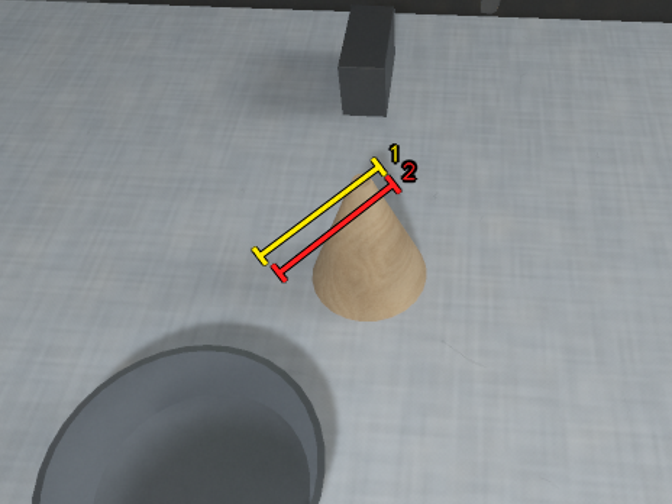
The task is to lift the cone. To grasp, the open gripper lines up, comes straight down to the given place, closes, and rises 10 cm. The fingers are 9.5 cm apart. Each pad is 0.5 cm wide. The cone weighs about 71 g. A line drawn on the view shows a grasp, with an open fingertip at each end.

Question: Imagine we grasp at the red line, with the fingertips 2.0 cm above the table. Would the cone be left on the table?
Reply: Yes
